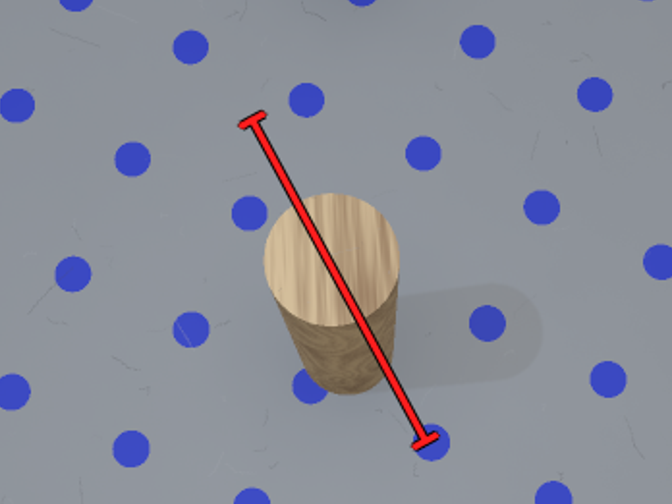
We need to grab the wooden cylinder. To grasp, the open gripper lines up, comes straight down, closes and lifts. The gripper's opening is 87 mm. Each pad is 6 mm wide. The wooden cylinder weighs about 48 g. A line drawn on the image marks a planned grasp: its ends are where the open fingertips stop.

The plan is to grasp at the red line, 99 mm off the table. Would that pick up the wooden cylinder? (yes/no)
yes
